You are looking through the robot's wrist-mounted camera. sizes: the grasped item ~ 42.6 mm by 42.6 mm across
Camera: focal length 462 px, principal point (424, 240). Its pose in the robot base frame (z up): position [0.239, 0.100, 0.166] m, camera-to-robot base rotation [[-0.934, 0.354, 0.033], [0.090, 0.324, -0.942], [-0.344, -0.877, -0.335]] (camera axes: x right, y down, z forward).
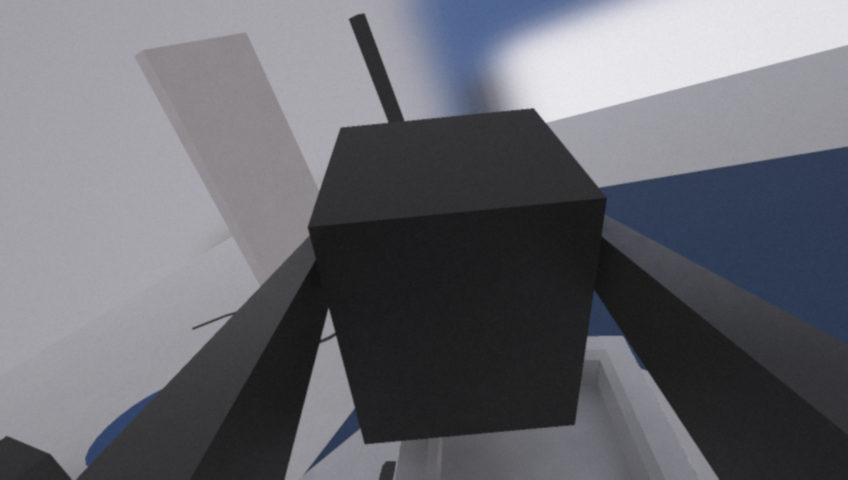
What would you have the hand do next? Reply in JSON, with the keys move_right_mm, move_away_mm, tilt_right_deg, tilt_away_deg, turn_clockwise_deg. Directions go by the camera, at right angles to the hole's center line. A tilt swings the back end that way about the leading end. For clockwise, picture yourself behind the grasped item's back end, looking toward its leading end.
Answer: {"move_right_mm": 16.7, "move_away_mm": -3.5, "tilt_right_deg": -1, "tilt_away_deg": 10, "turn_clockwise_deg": 6}

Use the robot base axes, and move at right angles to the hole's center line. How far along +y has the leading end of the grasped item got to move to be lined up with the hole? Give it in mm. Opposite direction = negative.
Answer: 7.0

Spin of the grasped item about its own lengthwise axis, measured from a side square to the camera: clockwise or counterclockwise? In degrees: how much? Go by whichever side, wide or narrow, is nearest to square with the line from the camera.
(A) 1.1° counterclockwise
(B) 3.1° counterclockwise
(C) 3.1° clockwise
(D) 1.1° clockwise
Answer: B

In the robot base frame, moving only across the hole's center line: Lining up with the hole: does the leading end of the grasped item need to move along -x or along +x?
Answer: -x

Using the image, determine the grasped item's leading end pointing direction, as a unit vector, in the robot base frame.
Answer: [0.23, -0.23, -0.95]

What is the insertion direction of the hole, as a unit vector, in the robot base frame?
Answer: [0.26, -0.06, -0.96]

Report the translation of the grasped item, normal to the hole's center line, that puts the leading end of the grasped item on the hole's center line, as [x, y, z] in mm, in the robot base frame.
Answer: [-14.9, 7.0, -4.5]
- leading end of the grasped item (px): (458, 355)
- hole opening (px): (530, 411)
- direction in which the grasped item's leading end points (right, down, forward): [0.09, 0.84, 0.54]
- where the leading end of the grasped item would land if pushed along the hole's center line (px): (461, 399)
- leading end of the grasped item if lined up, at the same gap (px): (530, 366)
